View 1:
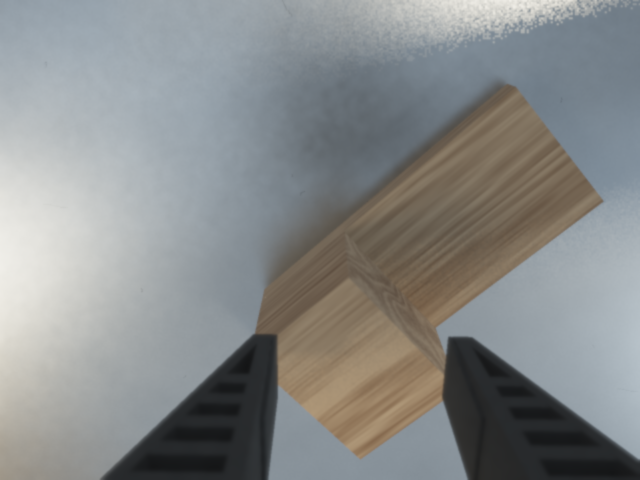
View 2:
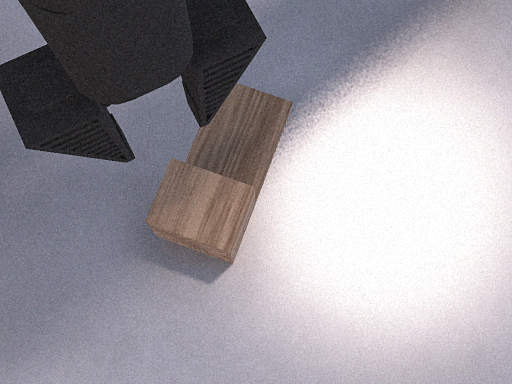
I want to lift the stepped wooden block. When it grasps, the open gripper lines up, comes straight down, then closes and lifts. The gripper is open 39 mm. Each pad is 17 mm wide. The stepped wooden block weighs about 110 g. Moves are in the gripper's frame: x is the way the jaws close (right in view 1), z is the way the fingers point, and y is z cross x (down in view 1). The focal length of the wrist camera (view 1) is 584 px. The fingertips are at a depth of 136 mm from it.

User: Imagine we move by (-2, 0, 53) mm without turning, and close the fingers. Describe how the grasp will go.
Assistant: A finger catches its edge, and pushes it aside.

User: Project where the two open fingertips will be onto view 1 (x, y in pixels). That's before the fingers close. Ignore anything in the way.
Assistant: (283, 274) and (405, 275)

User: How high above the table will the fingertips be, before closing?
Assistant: 49 mm

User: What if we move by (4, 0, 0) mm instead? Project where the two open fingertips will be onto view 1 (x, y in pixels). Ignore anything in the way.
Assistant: (294, 365) and (460, 367)

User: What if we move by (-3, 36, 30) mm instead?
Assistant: (277, 412) and (406, 414)

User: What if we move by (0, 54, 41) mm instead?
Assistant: (288, 438) and (406, 439)

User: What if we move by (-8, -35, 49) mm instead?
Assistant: (259, 167) and (394, 168)

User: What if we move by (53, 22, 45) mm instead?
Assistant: (456, 350) and (578, 351)
